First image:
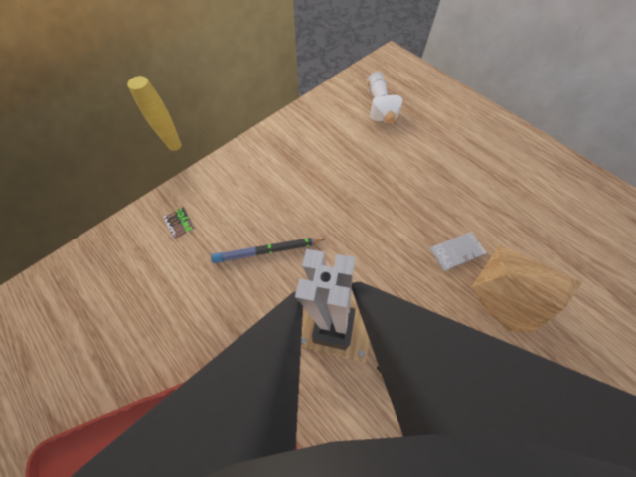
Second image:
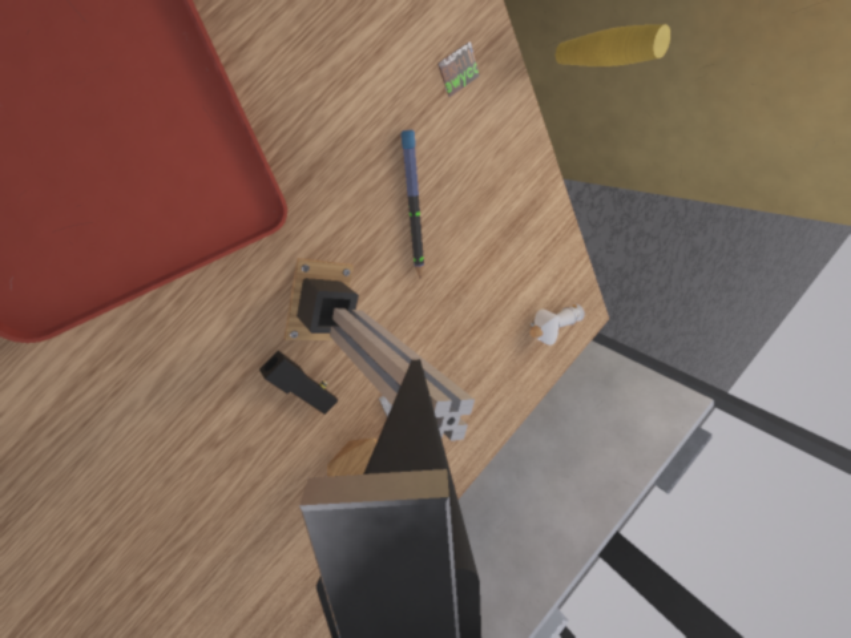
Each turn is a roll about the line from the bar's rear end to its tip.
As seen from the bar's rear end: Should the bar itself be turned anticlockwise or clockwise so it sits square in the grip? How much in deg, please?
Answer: 20 deg anticlockwise
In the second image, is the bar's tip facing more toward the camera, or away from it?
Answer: Away
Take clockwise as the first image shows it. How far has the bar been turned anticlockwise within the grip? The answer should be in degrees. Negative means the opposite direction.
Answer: -20
